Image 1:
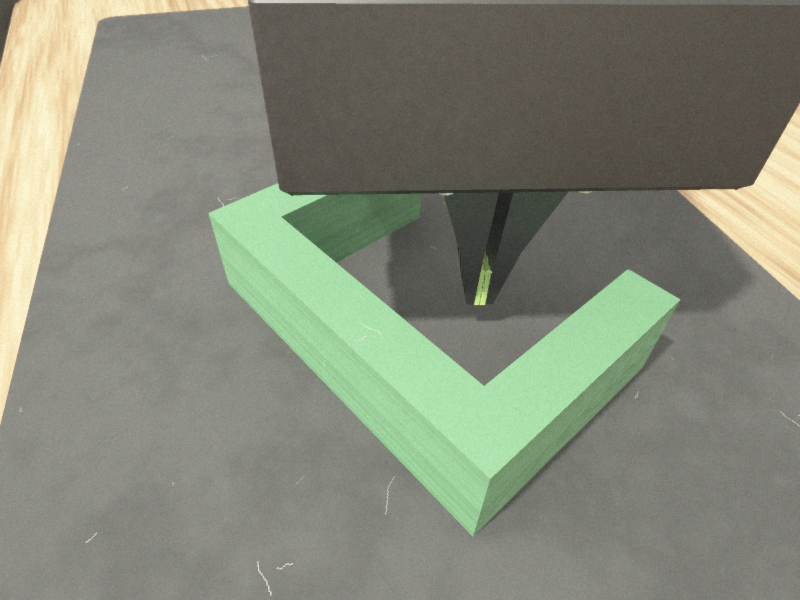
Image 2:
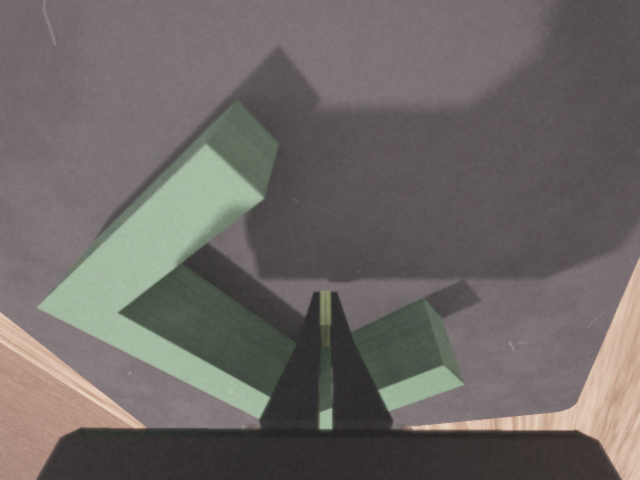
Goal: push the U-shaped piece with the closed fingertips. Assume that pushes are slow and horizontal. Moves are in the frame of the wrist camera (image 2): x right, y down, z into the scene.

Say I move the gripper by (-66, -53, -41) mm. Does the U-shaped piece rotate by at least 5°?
Yes.

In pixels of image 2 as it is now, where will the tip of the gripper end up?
(77, 128)

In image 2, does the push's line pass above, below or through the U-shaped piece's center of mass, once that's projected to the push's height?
Above it

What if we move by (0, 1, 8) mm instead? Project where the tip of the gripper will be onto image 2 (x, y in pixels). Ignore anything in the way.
(325, 301)

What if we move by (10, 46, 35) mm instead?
(344, 382)
